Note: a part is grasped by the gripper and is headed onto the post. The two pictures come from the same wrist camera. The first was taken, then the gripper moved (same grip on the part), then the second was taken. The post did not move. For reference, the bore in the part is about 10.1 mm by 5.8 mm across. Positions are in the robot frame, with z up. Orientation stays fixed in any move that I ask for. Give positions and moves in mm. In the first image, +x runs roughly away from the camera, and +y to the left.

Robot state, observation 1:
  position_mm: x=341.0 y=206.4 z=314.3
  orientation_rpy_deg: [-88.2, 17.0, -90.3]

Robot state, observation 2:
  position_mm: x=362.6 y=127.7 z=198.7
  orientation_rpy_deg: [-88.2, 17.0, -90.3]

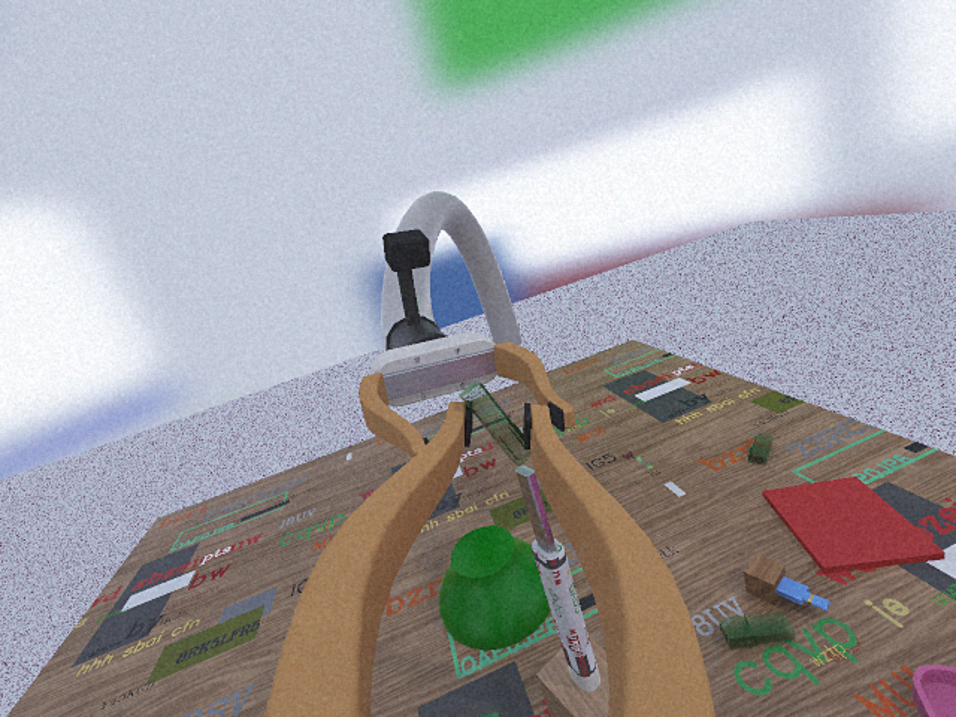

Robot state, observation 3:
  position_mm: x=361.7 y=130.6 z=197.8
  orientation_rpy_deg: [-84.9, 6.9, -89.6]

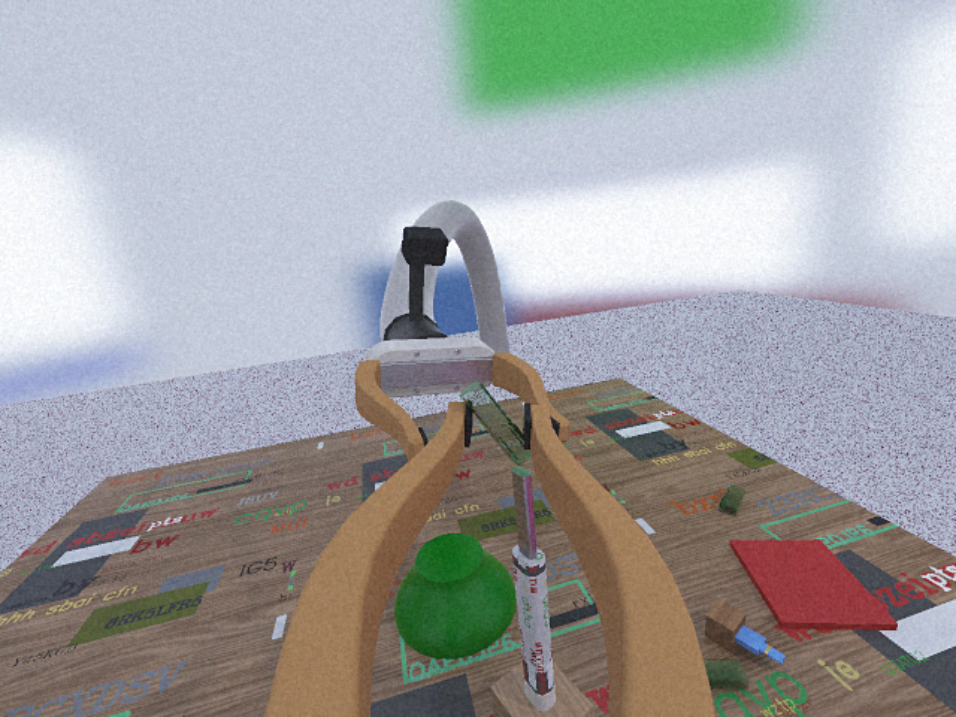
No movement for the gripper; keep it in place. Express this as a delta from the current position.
x=0.0 y=0.0 z=0.0
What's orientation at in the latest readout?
[-84.9, 6.9, -89.6]
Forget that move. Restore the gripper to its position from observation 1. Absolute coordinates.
x=341.0 y=206.4 z=314.3
